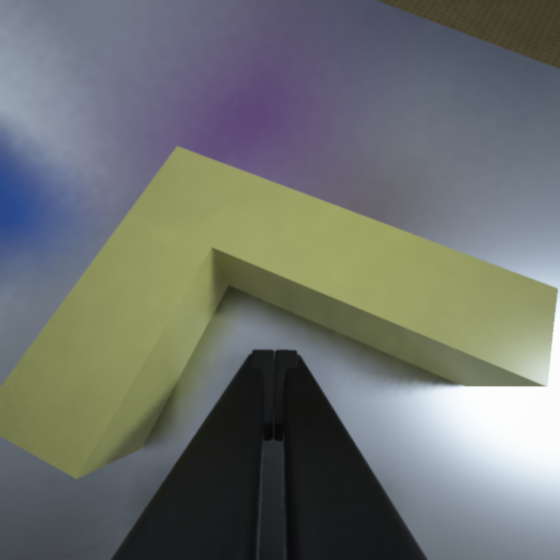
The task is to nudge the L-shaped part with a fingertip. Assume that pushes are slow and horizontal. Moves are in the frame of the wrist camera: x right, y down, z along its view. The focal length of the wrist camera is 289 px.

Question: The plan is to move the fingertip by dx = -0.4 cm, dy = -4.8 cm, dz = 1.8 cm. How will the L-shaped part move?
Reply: It slides, and turns counterclockwise by about 20° (seen from above).

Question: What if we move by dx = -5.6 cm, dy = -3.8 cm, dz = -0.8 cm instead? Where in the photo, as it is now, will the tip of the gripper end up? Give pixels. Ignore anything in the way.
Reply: (102, 248)
